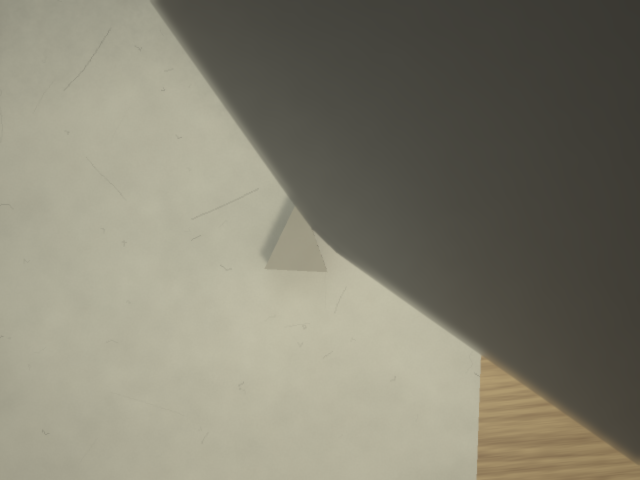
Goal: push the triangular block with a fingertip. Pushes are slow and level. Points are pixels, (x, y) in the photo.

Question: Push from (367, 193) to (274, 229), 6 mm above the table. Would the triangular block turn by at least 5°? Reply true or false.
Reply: true
